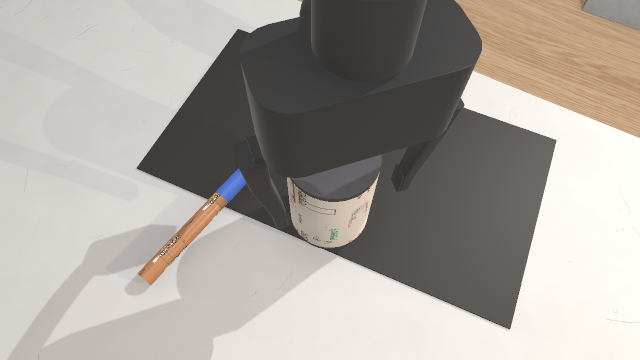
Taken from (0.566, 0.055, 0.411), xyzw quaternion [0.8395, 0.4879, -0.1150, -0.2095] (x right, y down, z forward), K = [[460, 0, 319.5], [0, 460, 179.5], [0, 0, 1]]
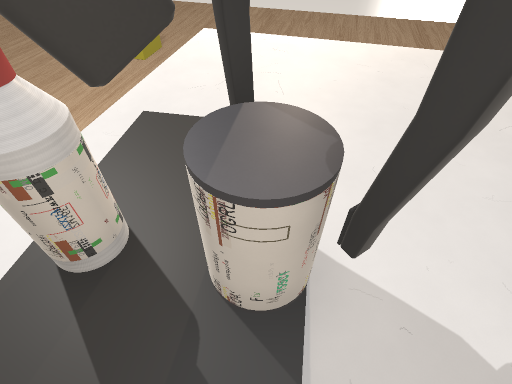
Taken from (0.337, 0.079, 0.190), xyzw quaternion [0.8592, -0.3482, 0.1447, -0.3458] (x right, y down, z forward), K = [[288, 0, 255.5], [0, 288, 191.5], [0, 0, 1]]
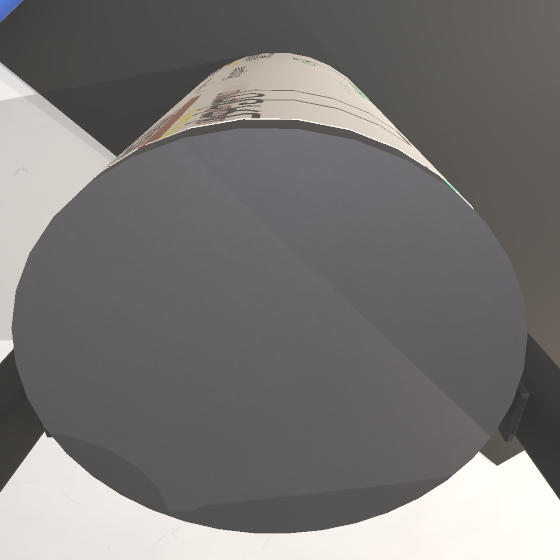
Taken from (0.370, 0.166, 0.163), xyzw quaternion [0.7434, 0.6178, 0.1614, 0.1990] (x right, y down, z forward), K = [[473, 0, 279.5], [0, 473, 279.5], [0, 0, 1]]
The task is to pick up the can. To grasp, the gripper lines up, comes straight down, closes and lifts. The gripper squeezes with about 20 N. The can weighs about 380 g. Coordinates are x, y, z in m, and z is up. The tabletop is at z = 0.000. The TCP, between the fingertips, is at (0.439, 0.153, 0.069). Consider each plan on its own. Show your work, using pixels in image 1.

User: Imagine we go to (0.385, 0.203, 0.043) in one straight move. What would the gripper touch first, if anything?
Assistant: Path of the gripper's tip: (342, 201) to (356, 144)
Height above the table: 0.069 m to 0.043 m
After 0.016 m, a finger hits the can at (289, 184).
Answer: The can

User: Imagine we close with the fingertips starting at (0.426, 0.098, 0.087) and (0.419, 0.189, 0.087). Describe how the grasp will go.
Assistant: Open fingertips: (273, 211) and (368, 153)
Their height above the table: 0.087 m
Way in: a finger hits the can at (368, 132).
Answer: A finger hits the can on the way in.
